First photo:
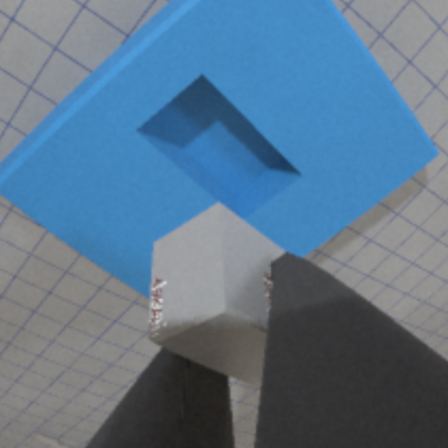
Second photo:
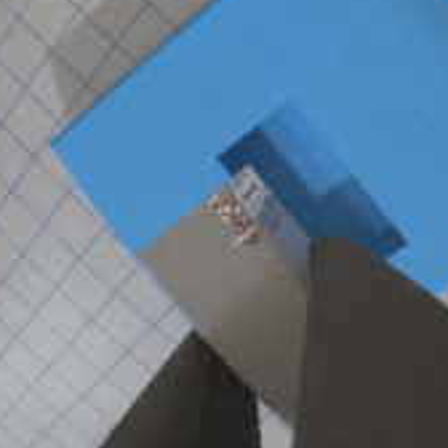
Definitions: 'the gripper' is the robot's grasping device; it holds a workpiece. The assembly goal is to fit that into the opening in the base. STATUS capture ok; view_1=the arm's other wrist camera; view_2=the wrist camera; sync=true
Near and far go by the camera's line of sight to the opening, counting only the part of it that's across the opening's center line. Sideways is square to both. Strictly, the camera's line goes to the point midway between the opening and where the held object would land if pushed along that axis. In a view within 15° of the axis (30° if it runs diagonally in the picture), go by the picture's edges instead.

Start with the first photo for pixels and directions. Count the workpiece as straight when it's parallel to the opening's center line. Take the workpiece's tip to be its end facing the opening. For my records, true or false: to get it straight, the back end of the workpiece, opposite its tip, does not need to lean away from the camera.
True
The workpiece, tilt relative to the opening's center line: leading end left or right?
Right
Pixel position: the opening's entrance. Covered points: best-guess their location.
(223, 154)
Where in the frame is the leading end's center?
(249, 264)
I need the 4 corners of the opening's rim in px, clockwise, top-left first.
(135, 130), (202, 73), (302, 175), (241, 221)
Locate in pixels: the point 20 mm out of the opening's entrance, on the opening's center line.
(235, 205)
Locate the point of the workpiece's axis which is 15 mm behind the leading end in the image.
(257, 335)
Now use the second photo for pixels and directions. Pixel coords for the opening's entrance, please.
(311, 201)
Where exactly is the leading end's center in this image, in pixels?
(281, 278)
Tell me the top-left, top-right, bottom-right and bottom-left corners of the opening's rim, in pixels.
(215, 157), (291, 98), (408, 243), (330, 296)
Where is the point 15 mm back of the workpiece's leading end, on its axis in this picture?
(271, 314)
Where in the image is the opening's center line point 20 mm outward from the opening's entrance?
(297, 236)
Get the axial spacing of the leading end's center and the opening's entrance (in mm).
37.6
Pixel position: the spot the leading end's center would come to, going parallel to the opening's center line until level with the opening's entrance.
(312, 202)
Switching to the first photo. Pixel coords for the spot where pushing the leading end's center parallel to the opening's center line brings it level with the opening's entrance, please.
(222, 154)
